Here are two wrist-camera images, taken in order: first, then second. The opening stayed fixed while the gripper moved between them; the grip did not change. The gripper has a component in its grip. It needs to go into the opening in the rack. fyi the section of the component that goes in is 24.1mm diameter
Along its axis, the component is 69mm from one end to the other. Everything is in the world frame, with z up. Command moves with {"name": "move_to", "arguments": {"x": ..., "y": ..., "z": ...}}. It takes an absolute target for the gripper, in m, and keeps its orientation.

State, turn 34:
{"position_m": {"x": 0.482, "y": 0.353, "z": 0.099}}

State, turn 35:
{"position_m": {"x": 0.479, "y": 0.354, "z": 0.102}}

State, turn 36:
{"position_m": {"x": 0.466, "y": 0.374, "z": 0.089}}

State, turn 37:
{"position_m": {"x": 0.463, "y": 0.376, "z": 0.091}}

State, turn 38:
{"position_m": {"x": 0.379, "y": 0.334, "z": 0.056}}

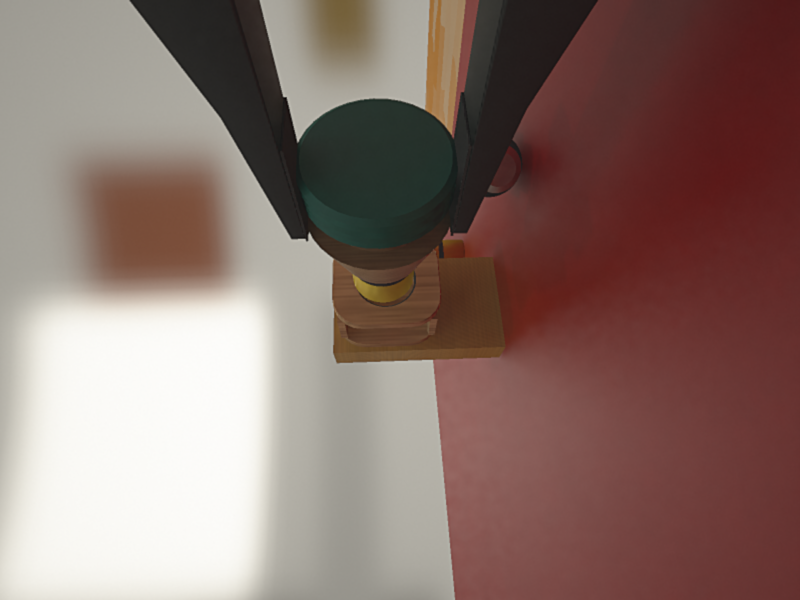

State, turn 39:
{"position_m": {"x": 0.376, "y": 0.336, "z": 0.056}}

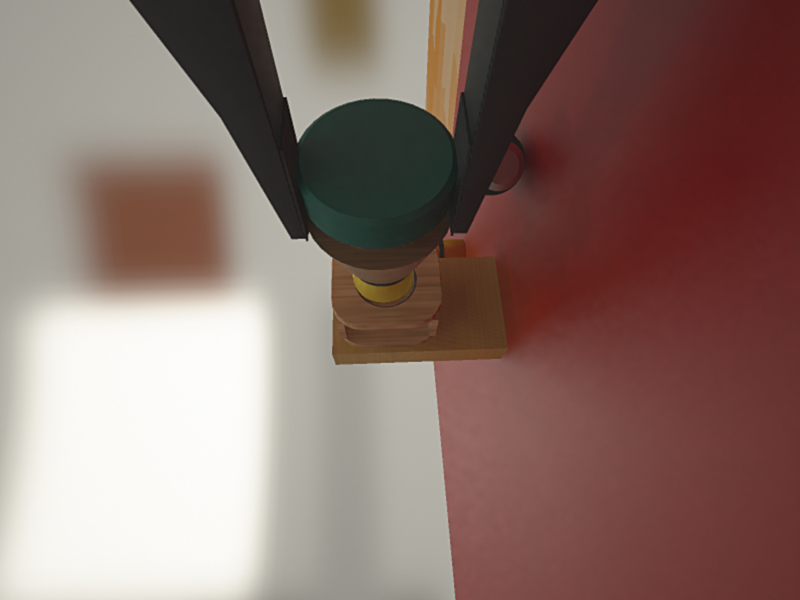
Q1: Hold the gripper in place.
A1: {"name": "move_to", "arguments": {"x": 0.376, "y": 0.336, "z": 0.056}}
